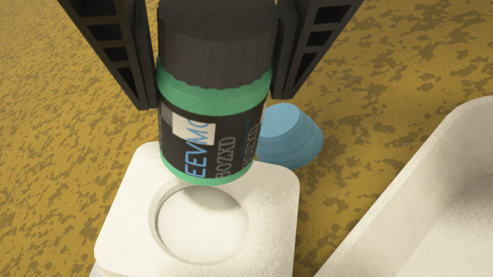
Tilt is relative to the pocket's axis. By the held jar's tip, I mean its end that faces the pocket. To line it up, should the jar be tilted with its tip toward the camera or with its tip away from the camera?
Tilt it 3.6° with its tip away from the camera.

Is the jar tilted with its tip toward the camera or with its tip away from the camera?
It's tilted 3.6° with its tip toward the camera.

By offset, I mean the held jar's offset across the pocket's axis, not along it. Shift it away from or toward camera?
Toward

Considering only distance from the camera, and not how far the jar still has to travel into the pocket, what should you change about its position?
Move it closer to the camera

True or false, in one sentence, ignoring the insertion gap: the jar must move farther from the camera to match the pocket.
False, it must not move farther from the camera.
